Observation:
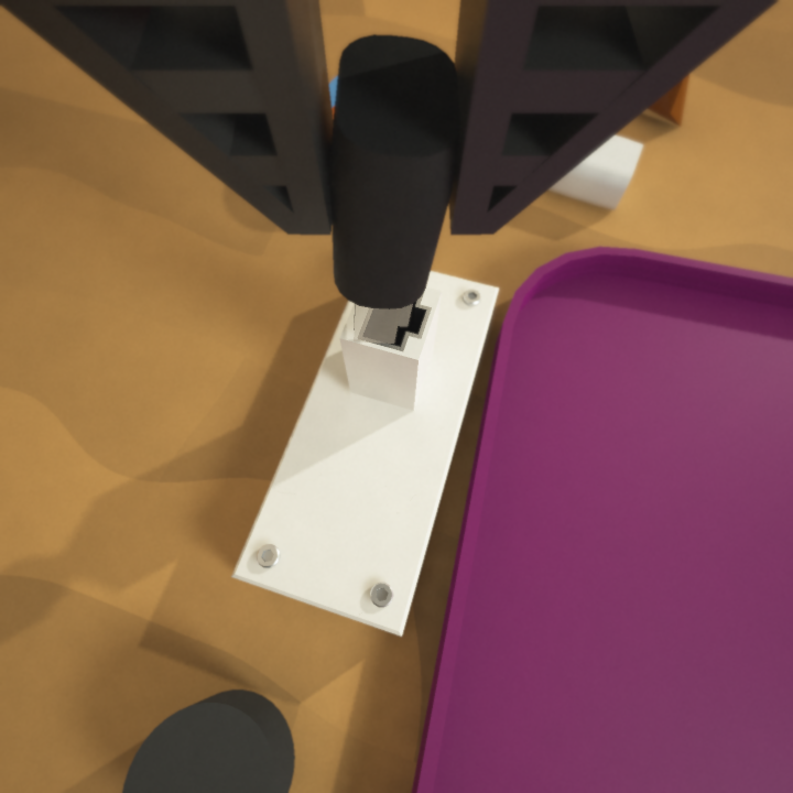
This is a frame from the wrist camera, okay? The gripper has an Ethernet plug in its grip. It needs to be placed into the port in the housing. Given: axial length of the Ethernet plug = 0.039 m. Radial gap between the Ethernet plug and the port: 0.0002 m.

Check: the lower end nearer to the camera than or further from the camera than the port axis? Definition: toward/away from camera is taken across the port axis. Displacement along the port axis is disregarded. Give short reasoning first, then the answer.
Lower end at (374, 312), port at (391, 314)
Gap along the axis ≈ 4.9 mm
Pushed straight in, it lands at (375, 328)
Its miss has a component of 13.6 px nearer to the camera
Scale that way ≈ 4.81 px/mm
Offset = 13.6 / 4.81 = 2.8 mm
So: Nearer
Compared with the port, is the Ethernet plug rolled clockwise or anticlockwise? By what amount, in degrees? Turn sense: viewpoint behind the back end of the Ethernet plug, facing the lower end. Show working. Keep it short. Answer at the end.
Across its lower end, its midline runs from (348, 311) to (400, 314)
Matched to the port, that would run from (349, 304) to (399, 320)
So it's rolled about 17° anticlockwise
So: Anticlockwise, 17 degrees
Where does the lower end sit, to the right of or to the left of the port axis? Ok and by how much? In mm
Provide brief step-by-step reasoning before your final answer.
Lower end at (374, 312), port at (391, 314)
Gap along the axis ≈ 4.9 mm
Pushed straight in, it lands at (375, 328)
Its miss has a component of 16.8 px to the left
Scale that way ≈ 5.64 px/mm
Offset = 16.8 / 5.64 = 3.0 mm
So: Left, 3.0 mm
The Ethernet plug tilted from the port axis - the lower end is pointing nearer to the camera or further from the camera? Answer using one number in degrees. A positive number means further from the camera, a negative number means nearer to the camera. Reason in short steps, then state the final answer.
If it were straight, the Ethernet plug would be seen about 34° from end-on
It's seen about 32° from end-on
Its back end leans 34 - 32 = 2° nearer to the camera, so its lower end points further from the camera
So: 2
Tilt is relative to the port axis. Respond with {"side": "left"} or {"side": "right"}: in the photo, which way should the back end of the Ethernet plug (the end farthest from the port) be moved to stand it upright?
{"side": "left"}
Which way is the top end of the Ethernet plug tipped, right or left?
It's tipped right.
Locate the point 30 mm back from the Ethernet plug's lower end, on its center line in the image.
(390, 168)
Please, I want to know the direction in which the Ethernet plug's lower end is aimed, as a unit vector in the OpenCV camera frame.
[-0.10, 0.38, 0.92]
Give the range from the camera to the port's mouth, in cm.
8.9 cm
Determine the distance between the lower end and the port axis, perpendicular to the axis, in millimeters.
4.1 mm
